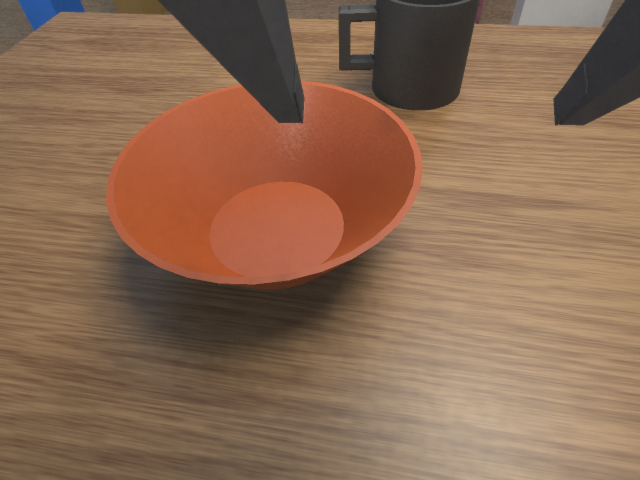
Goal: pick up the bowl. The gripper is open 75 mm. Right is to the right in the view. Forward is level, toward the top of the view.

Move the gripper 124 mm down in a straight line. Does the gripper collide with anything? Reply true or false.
true
